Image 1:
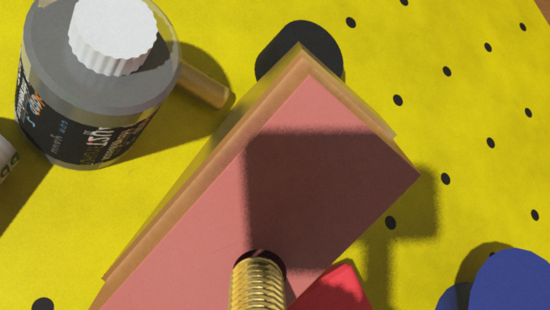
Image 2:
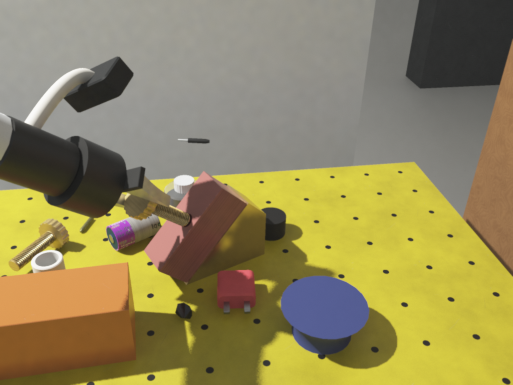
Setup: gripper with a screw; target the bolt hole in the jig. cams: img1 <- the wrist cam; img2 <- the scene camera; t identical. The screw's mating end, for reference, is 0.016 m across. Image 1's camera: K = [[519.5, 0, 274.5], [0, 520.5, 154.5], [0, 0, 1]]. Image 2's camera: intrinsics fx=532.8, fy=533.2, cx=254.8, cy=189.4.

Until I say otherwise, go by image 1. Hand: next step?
Swing the screw's back end 3.2° left and 4.7° to the near side, pivoting on its tip. Shift the screw 0.8 mm right. Then guide it straight in.
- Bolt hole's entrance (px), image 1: [259, 273]
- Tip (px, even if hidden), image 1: [256, 278]
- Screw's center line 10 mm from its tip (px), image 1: [256, 299]
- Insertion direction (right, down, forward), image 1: [0.01, -0.29, 0.96]
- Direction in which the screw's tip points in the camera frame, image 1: [-0.04, -0.37, 0.93]
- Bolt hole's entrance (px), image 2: [186, 220]
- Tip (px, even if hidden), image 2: [184, 219]
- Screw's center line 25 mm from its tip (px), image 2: [169, 213]
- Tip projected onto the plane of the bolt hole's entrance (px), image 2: [186, 220]
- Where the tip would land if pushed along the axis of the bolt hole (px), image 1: [257, 273]
